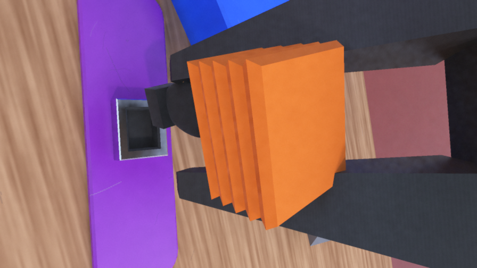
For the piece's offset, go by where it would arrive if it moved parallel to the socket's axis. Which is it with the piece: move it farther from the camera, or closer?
Move it closer to the camera, 2.9 mm.

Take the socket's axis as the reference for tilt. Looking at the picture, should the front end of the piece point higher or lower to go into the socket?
lower

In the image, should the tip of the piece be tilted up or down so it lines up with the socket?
down

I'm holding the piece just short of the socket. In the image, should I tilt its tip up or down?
Down

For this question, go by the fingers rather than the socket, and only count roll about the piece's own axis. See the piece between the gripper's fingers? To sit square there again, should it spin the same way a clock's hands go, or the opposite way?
It should spin the same way as a clock's hands, by 15°.

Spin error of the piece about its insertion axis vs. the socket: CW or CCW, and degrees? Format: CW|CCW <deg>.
CCW 15

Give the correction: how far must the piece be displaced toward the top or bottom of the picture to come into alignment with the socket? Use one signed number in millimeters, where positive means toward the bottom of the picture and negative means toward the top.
+7.5 mm

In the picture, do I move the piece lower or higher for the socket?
Move it lower in the picture.

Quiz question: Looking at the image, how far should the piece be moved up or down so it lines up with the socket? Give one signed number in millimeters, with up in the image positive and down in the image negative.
-7.5 mm
